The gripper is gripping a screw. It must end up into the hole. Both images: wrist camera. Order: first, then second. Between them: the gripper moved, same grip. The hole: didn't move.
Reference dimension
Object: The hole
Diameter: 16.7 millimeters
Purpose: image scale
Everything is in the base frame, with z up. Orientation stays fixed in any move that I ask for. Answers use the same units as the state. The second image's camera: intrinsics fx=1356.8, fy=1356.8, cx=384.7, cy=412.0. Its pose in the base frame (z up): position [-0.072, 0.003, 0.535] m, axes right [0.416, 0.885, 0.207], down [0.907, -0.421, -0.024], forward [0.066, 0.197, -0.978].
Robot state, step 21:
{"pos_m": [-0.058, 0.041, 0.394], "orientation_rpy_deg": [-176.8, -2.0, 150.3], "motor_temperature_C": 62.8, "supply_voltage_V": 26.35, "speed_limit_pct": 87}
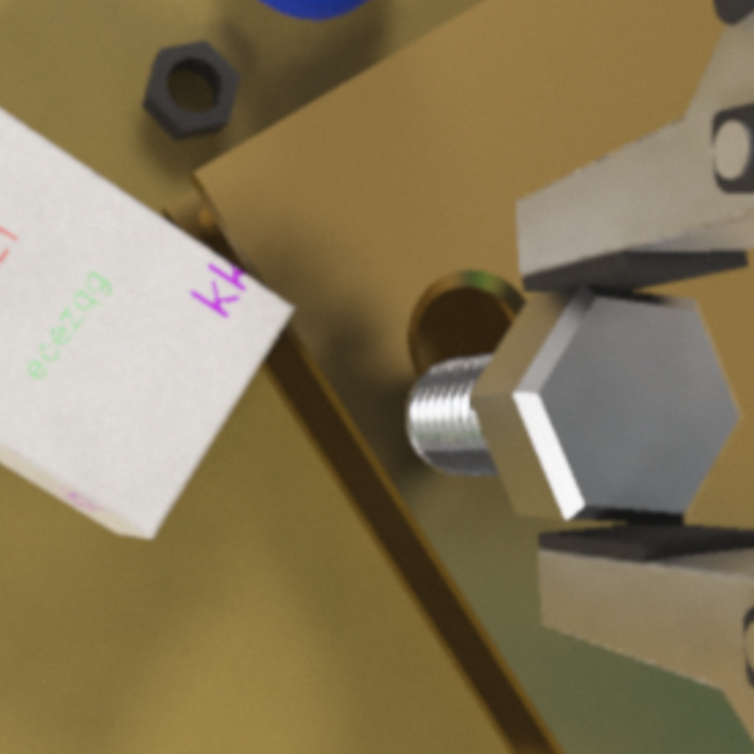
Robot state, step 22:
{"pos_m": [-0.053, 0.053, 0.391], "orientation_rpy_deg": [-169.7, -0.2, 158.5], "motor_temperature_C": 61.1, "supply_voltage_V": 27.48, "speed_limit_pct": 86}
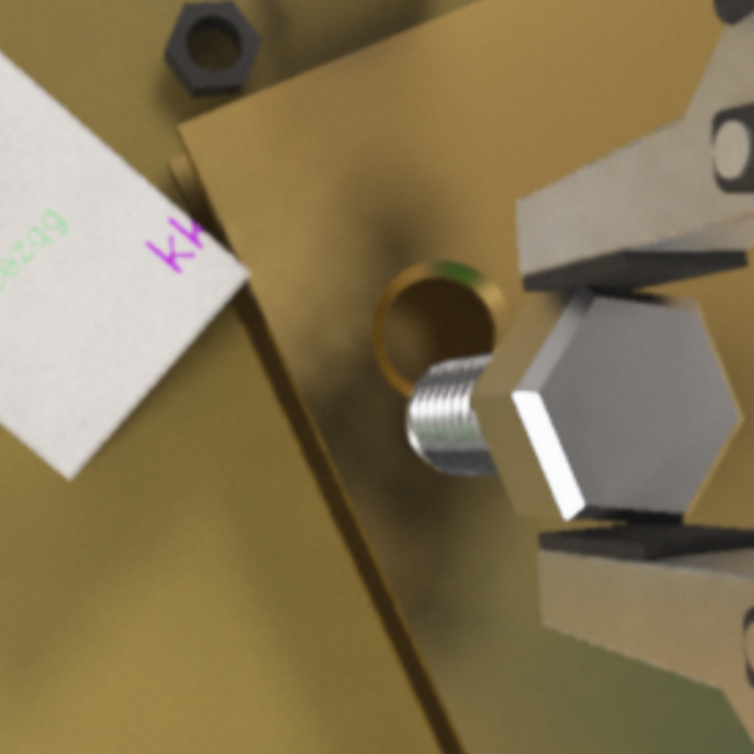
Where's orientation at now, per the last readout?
[-169.7, -0.2, 158.5]

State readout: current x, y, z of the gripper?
[-0.053, 0.053, 0.391]

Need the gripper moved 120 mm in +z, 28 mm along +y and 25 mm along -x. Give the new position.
[-0.078, 0.081, 0.511]
